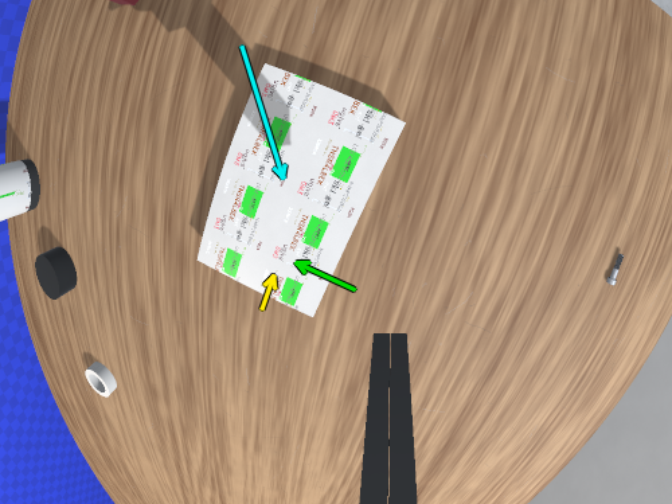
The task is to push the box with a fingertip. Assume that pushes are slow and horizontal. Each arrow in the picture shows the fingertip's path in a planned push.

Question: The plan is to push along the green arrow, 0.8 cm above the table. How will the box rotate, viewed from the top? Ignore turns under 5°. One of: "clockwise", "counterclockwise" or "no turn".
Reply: clockwise
